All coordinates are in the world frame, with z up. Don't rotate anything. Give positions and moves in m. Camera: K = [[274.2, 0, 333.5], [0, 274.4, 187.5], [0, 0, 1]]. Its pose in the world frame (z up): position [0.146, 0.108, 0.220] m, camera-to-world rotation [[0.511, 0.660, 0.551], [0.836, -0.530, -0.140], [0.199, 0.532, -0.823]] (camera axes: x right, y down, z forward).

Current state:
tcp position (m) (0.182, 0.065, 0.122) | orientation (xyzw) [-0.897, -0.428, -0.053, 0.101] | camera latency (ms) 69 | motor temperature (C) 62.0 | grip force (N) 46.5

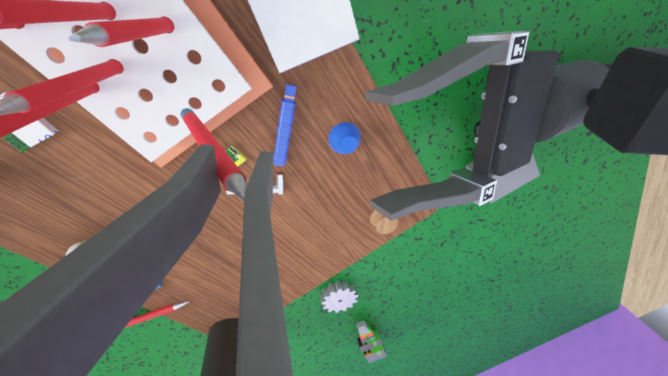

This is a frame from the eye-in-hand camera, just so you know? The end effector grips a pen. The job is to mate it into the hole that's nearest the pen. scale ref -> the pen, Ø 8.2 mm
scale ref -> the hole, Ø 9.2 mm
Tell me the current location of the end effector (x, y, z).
(0.182, 0.065, 0.122)
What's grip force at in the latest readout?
46.5 N
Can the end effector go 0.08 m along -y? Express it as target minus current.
(0.000, -0.080, 0.000)
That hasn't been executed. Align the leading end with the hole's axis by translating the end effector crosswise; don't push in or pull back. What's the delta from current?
(0.000, -0.002, 0.000)
